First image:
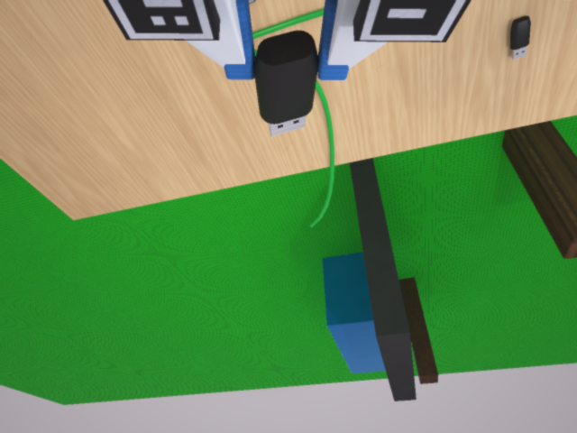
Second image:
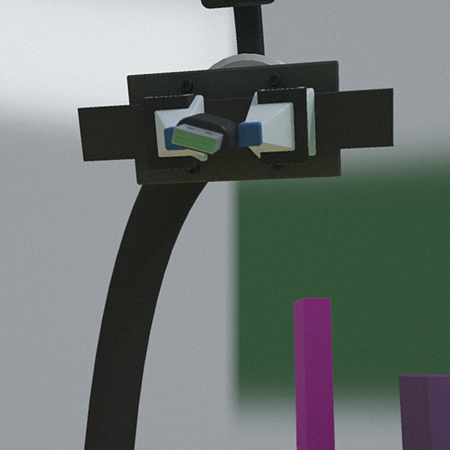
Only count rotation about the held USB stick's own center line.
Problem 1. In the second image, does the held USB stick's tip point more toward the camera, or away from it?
toward
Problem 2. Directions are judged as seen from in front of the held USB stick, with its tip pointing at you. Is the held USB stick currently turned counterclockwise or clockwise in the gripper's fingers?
clockwise
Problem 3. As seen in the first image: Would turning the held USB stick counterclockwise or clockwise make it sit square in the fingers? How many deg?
clockwise, 18 degrees
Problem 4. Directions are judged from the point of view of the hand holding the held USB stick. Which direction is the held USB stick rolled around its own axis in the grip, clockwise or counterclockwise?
counterclockwise
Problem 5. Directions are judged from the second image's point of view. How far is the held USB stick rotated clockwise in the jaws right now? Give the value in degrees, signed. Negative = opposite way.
18
